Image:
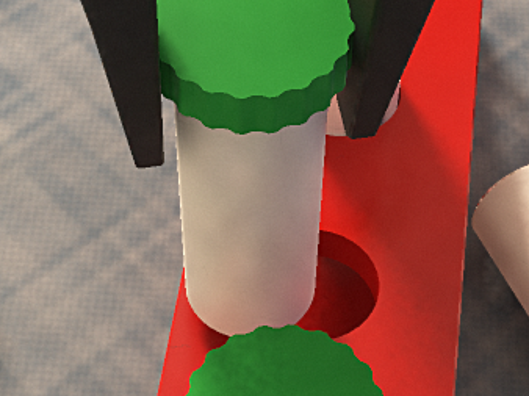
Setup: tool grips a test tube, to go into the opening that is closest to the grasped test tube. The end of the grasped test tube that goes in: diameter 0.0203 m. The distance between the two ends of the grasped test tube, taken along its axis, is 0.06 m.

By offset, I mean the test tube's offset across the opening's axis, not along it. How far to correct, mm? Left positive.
-9.9 mm

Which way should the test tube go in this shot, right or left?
It should go right.

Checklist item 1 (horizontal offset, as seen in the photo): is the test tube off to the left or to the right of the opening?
Left

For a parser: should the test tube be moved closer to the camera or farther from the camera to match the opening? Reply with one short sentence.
It should be moved farther from the camera.
